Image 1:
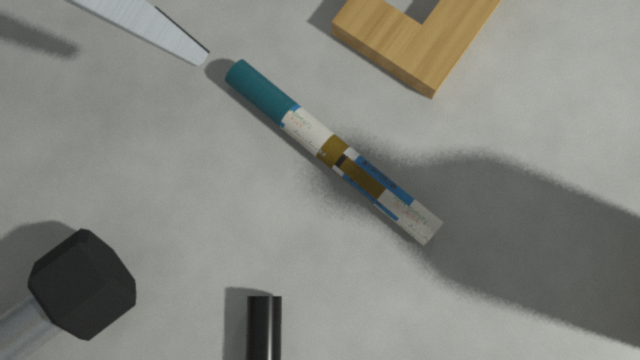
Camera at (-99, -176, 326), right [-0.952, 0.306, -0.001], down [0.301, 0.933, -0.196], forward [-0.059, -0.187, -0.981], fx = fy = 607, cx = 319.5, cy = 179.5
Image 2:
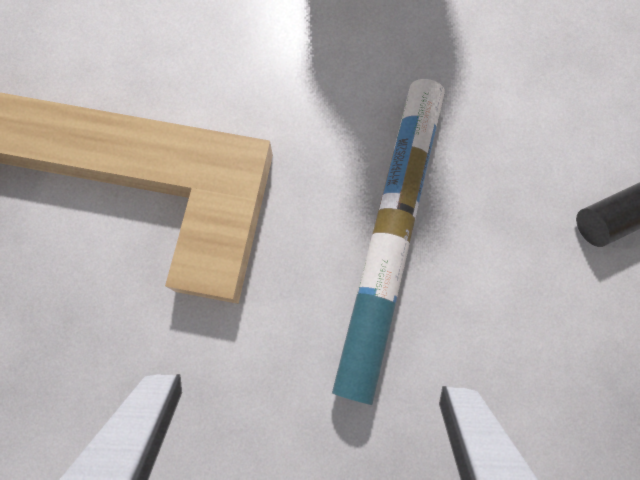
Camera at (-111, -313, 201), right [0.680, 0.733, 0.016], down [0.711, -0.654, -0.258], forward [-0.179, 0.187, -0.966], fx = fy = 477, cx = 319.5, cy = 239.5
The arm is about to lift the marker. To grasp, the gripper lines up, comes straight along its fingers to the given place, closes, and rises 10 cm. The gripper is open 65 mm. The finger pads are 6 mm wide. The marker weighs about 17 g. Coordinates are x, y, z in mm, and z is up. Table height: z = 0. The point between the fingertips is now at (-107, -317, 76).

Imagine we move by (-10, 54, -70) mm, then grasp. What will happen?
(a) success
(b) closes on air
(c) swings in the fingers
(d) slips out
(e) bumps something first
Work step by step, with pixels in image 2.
Open fingertips: (312, 267) and (467, 274)
Their height above the table: 6 mm
Way in: clear.
The fingers overlap it by 16 mm from their tips.
Width at the pads: 17 mm
Once gripped, the pads press on it about 10° from head-on.
Weight: about 17 g
Center of mass: (392, 231)
The pads can hold that.
Answer: a
